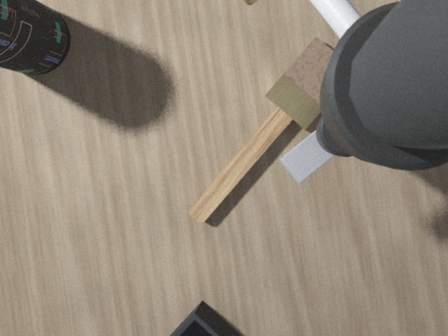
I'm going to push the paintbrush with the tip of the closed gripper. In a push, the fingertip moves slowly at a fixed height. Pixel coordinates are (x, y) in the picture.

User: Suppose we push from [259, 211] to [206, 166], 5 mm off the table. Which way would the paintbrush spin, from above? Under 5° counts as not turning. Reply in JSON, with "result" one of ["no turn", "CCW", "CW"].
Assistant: {"result": "CW"}
